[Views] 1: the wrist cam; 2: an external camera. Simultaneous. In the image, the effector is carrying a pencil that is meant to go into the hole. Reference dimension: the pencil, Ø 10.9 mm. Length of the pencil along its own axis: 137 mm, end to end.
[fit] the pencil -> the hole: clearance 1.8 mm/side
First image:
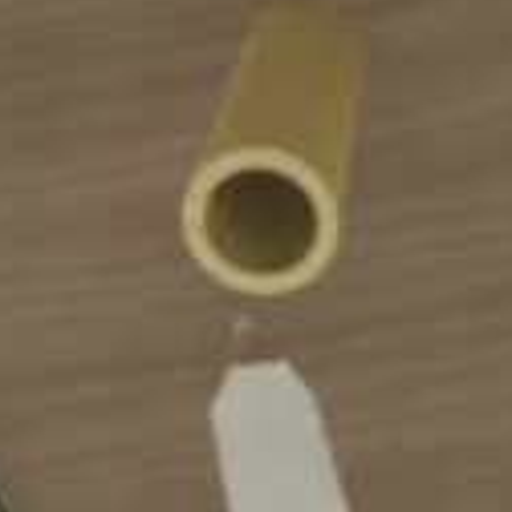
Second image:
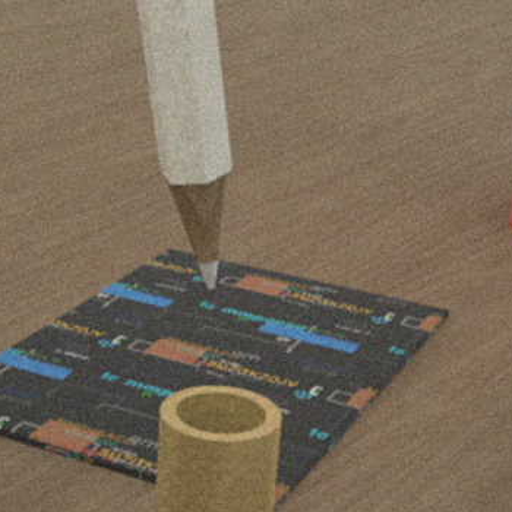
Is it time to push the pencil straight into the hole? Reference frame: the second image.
Not yet. Tilt the pencil's rear end 10° to the right and 8° further from the camera, pivoting on its leading end. Shift the pencil 2.9 mm to the right and 3.2 mm nearer to the camera. Then guide it straight in.

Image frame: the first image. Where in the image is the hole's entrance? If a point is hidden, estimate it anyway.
[260, 222]

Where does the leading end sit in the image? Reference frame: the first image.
[242, 321]

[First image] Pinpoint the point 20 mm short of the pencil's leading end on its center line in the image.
[262, 404]

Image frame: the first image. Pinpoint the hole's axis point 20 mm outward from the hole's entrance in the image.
[243, 287]

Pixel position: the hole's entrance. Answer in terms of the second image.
[220, 412]

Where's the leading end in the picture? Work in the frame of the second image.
[211, 287]

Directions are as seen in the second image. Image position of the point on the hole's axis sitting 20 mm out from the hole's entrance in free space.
[229, 296]

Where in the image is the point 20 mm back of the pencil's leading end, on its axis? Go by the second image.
[196, 169]

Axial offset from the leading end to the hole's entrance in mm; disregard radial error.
20.0 mm

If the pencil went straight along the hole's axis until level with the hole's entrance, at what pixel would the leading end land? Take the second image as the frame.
[203, 402]

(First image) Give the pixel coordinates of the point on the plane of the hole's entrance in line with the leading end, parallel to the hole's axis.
[259, 254]

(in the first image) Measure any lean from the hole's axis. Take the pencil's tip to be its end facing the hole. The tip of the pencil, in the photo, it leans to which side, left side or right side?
left
